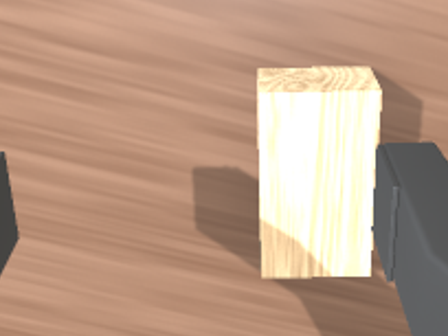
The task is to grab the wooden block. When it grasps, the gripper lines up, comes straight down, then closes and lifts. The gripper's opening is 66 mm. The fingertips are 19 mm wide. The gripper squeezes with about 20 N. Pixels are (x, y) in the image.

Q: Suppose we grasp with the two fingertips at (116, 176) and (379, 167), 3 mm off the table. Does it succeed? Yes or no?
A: Yes
